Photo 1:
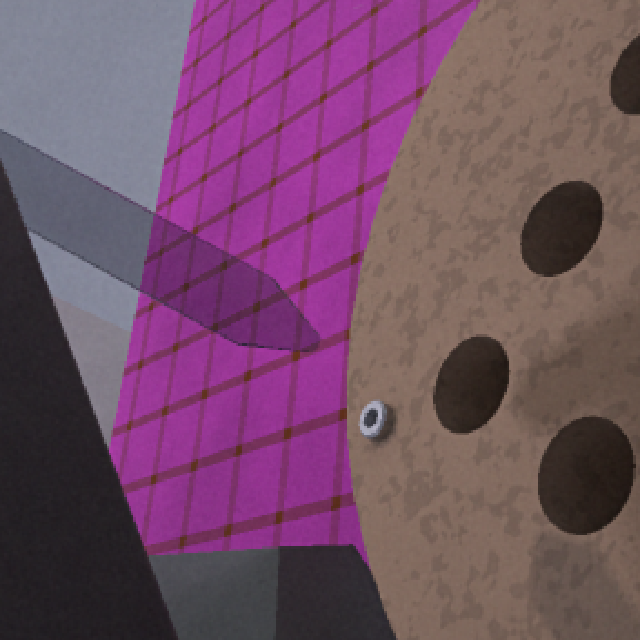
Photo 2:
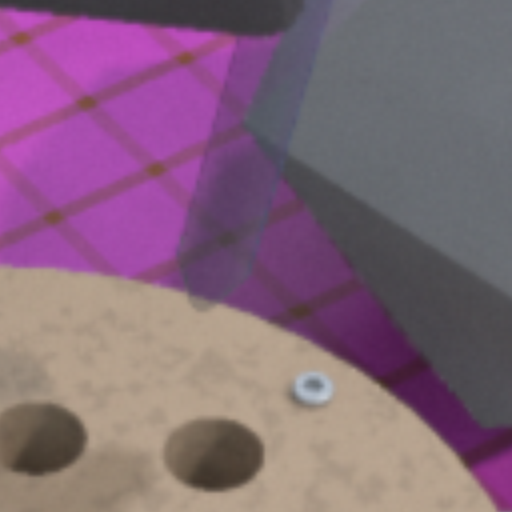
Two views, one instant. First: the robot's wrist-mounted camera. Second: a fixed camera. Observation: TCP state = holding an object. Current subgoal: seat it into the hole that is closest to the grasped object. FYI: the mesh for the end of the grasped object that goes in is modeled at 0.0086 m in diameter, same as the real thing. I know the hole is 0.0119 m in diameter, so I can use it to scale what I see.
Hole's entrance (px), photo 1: [470, 383]
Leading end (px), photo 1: [315, 344]
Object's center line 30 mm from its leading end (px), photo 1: [79, 215]
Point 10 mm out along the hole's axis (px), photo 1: [398, 349]
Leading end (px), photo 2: [200, 305]
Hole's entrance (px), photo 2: [213, 454]
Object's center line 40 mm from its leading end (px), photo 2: [275, 51]
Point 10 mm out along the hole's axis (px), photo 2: [215, 394]
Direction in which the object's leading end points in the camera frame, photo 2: [-0.15, 0.66, 0.74]
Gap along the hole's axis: 20.6 mm
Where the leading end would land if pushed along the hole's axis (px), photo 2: [197, 431]
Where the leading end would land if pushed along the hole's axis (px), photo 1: [466, 417]
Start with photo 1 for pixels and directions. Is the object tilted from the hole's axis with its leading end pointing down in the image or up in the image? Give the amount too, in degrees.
Down, 2.8 degrees
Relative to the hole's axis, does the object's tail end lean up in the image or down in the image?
Up
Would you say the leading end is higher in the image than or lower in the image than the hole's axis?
Lower
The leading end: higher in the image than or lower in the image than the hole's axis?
Lower
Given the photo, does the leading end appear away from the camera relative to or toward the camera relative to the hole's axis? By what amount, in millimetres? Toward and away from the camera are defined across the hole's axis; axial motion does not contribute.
Toward, 1.6 mm
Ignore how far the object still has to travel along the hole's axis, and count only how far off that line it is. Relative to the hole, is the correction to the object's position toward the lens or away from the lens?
Away from the lens
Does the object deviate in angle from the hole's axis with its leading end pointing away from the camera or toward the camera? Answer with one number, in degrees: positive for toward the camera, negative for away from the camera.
10.3
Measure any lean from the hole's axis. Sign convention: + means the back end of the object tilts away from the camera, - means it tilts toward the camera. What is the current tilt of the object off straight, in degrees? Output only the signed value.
+10.3
